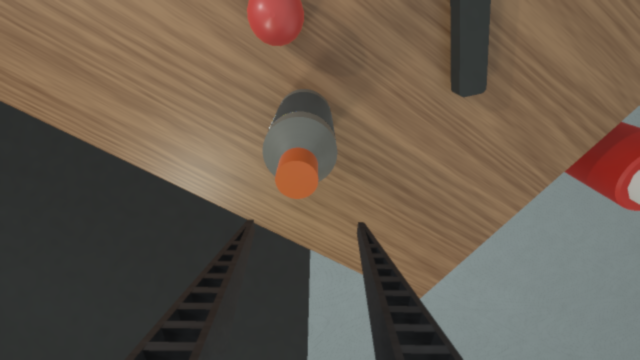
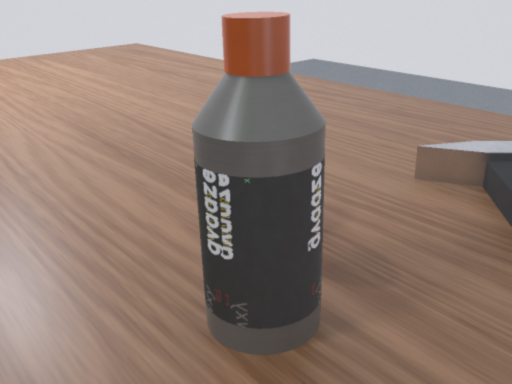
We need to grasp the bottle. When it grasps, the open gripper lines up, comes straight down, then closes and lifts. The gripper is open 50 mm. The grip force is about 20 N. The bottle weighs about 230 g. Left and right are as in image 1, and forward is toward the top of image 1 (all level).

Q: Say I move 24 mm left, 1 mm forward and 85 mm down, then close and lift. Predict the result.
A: A finger hits the bottle on the way in.

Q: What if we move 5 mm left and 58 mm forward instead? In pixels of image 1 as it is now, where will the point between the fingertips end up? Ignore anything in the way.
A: [289, 108]

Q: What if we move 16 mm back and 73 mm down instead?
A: [309, 184]
